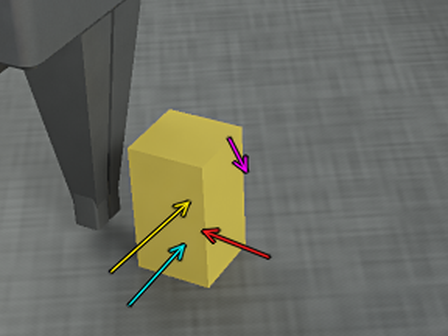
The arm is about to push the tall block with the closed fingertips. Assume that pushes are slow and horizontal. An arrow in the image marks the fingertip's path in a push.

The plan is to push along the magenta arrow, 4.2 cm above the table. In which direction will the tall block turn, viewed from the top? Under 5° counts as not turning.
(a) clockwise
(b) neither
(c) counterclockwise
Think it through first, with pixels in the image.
The push goes from (229, 138) to (245, 170).
In the image, it goes mostly down.
The center of mass is at (188, 198). Projected to the push's height, it's at (187, 175).
The push's line passes right of the center of mass.
Pushing down, right of the center of mass, turns it clockwise.
Answer: a
